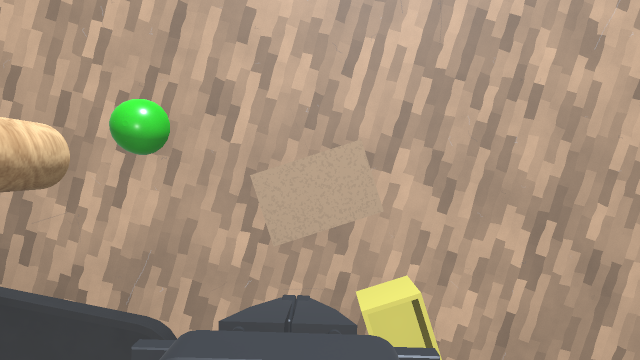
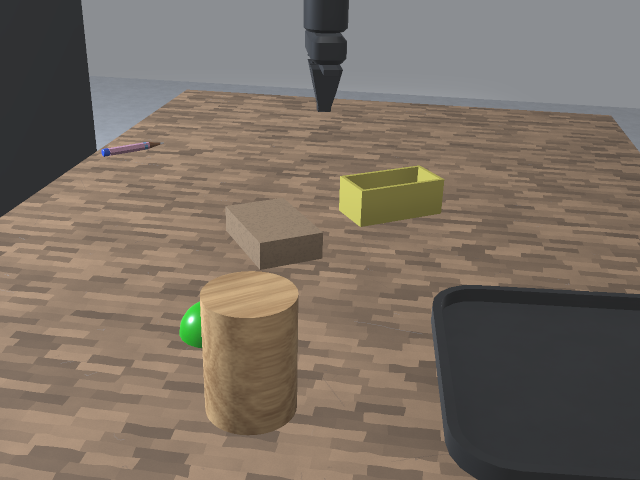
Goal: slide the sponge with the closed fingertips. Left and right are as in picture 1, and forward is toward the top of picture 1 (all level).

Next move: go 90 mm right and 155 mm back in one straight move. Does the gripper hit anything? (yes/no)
no
